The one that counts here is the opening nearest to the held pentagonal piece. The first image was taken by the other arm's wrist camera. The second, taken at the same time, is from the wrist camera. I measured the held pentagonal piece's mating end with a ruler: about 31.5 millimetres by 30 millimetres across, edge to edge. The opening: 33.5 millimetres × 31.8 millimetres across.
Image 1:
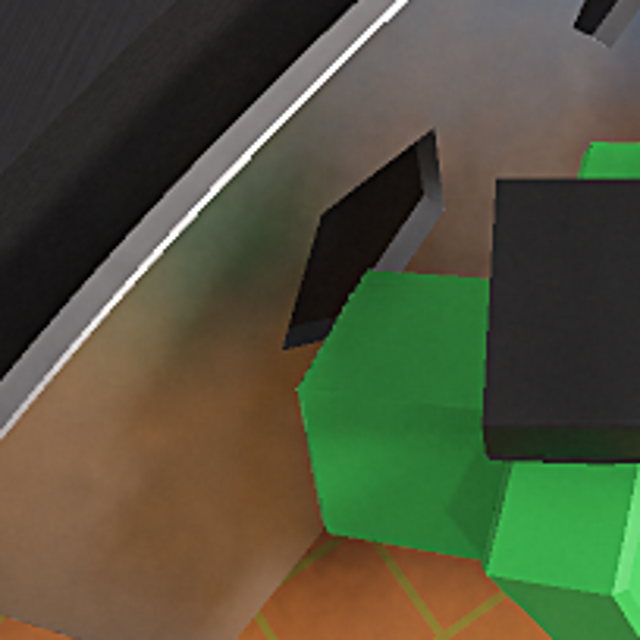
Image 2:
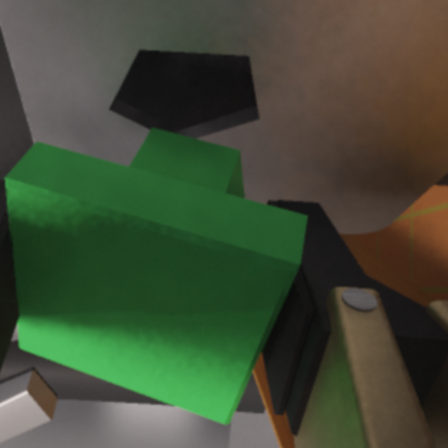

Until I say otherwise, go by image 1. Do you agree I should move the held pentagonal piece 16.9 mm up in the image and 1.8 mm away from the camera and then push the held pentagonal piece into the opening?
No. Swing the held pentagonal piece's rear end 27 degrees down in the image and 10 degrees away from the camera, pivoting on its leading end. Then make that move, and guide it straight in.
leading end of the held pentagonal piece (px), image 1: (356, 404)
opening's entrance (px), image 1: (371, 248)
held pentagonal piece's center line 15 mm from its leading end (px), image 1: (469, 418)
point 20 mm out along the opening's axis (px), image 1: (494, 333)
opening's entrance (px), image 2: (186, 99)
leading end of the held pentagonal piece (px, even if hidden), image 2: (186, 184)
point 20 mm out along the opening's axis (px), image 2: (182, 181)
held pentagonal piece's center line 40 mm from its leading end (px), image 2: (131, 310)
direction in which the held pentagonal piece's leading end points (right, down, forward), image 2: [0.35, -0.61, 0.71]
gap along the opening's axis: 11.3 mm
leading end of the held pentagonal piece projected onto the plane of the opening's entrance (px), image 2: (188, 142)
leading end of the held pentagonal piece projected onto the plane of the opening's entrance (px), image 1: (289, 353)

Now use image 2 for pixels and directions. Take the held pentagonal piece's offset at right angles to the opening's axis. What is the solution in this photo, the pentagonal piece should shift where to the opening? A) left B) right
A

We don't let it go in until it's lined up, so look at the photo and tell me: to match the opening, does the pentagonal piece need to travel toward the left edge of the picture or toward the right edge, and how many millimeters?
Toward the left edge, 0.9 mm
